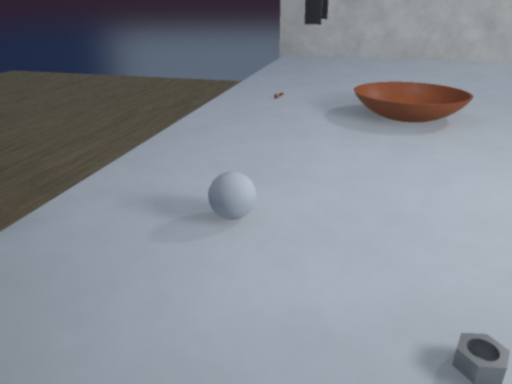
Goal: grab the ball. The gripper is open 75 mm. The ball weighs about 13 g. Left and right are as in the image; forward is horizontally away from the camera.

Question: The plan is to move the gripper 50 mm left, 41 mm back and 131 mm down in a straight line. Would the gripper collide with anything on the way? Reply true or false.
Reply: true
